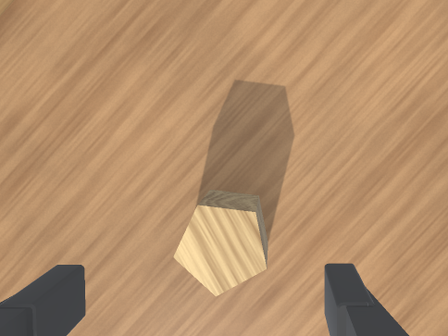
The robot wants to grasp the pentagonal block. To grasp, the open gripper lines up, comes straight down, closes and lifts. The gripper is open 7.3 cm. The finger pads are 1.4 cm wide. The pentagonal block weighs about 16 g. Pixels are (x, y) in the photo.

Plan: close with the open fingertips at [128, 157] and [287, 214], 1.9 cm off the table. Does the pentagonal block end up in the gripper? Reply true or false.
false
